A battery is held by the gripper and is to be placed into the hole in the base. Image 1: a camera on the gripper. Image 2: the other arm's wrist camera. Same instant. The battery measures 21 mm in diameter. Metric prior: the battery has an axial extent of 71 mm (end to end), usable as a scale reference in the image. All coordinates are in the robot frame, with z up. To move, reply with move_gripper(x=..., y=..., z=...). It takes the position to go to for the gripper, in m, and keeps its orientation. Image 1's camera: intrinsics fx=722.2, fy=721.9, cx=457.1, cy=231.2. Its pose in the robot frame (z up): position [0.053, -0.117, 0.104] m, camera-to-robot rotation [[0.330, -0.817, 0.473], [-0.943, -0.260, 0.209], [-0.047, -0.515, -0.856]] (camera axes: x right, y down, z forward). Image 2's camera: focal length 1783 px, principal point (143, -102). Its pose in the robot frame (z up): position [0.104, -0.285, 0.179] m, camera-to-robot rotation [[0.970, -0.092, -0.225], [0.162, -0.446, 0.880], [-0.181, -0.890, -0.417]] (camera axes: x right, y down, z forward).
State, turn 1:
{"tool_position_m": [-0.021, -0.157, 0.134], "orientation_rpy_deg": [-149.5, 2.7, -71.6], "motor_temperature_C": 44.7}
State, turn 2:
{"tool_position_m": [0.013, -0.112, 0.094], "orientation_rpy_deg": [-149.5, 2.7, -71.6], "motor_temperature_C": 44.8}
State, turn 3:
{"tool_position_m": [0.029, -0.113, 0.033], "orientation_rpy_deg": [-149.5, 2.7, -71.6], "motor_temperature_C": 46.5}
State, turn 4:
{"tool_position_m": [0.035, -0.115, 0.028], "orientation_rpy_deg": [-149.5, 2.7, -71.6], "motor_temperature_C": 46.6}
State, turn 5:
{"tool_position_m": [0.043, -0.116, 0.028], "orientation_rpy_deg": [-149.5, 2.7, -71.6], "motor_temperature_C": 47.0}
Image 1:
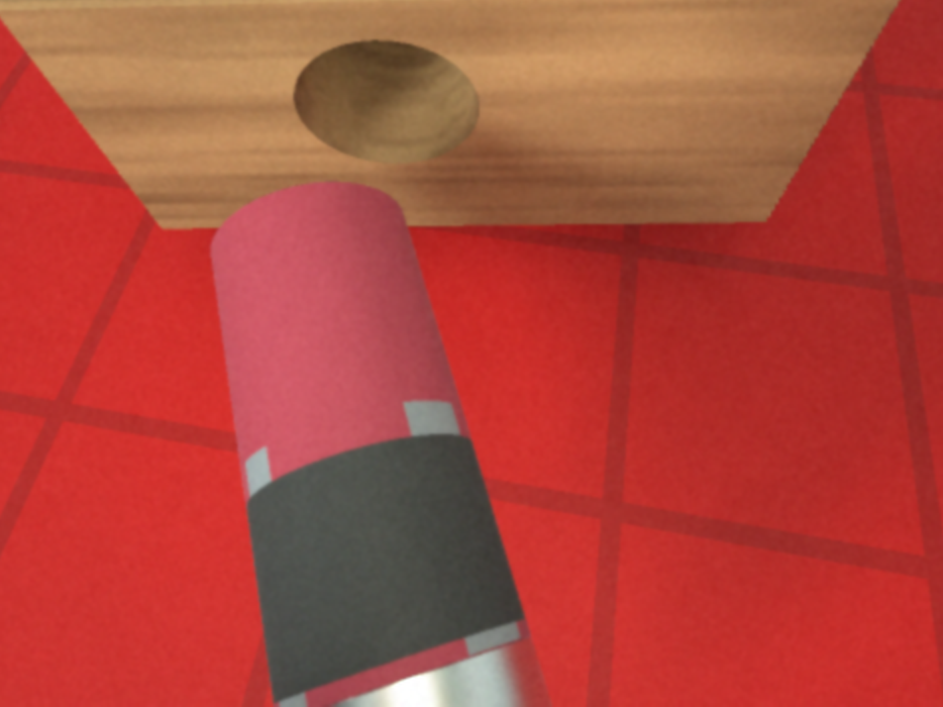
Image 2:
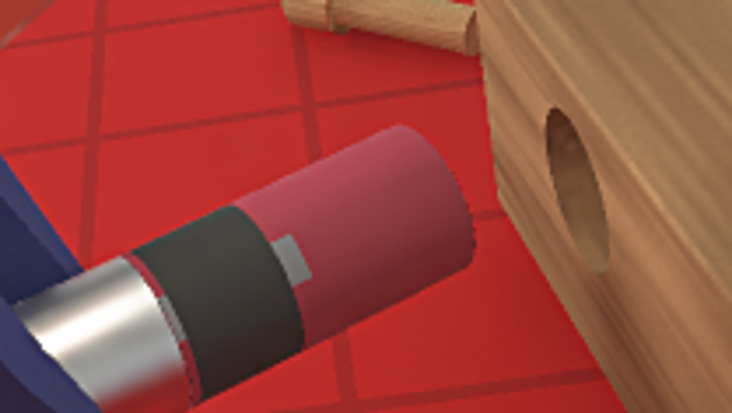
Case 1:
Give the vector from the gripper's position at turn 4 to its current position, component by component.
[0.008, -0.001, 0.000]
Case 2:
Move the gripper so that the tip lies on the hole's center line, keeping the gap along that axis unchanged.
move_gripper(x=0.045, y=-0.123, z=0.029)
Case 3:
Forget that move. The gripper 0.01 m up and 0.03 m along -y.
move_gripper(x=0.043, y=-0.146, z=0.038)
